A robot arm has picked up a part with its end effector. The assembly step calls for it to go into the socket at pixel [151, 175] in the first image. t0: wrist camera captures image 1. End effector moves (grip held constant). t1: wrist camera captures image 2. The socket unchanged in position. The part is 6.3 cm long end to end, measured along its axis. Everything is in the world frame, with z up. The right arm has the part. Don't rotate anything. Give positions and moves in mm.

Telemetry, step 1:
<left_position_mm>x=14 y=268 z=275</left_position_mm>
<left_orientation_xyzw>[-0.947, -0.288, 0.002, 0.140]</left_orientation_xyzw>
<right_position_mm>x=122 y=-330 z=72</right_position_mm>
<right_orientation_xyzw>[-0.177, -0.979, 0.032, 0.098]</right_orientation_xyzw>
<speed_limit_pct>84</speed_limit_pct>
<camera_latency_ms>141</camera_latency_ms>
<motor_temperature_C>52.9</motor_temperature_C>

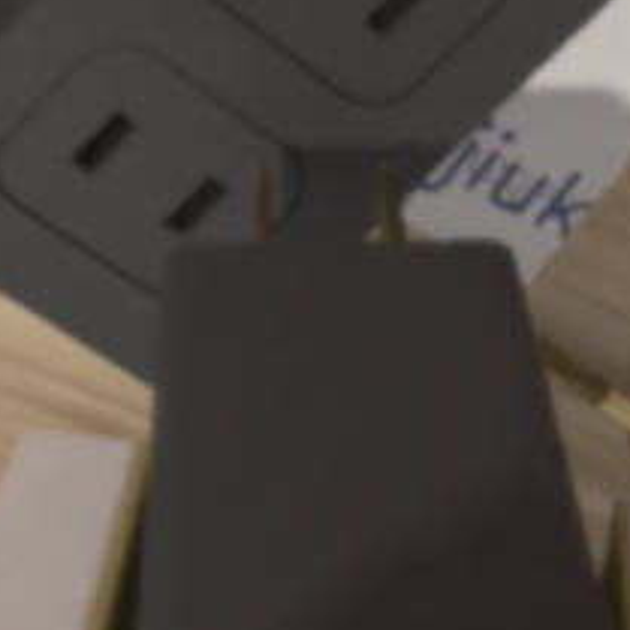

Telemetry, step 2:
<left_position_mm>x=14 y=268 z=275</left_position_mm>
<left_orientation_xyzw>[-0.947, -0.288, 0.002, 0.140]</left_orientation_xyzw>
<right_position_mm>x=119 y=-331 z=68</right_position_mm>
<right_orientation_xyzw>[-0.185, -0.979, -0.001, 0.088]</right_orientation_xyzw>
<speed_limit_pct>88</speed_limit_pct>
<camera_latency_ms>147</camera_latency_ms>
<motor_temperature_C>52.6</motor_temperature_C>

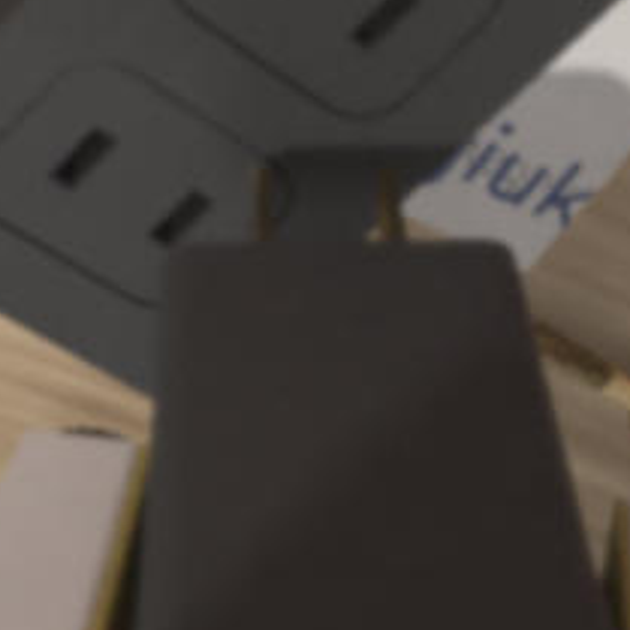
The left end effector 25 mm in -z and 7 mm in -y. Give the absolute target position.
x=14 y=261 z=250
